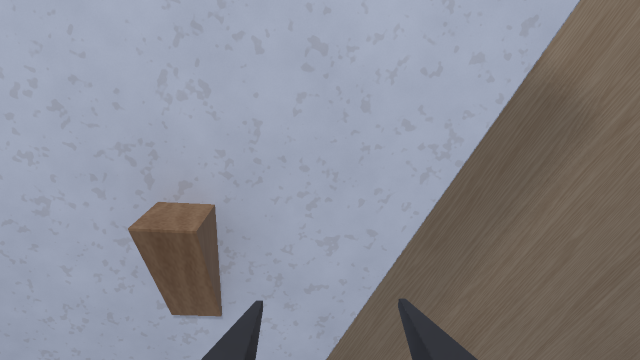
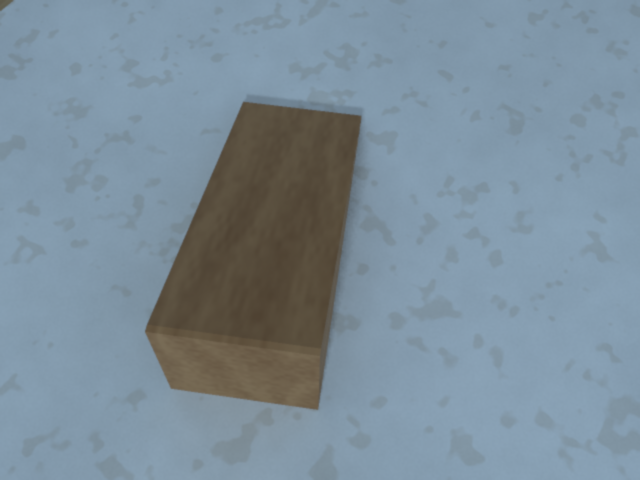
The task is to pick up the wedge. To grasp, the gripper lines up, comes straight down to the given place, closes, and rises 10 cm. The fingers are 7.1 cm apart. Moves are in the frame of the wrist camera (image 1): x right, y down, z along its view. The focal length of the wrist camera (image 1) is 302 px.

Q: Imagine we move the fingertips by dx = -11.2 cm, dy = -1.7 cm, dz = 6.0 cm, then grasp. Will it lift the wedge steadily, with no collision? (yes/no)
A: yes
